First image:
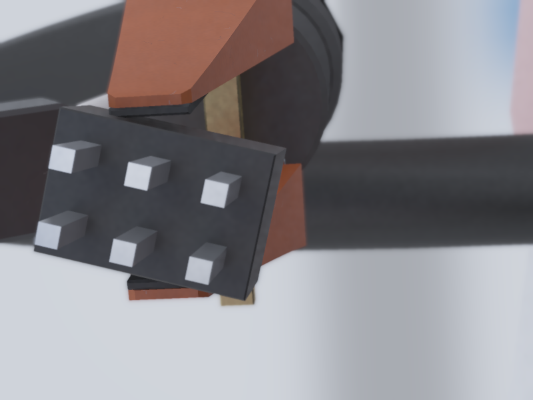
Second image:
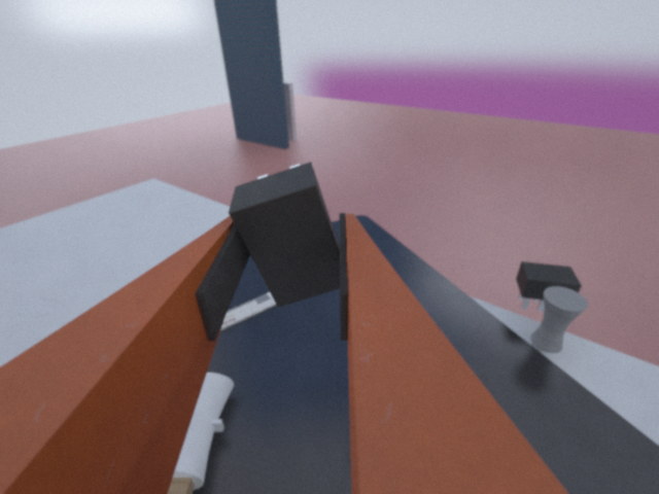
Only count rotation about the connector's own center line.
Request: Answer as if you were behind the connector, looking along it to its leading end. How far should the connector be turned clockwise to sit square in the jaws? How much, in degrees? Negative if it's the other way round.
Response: +14.9
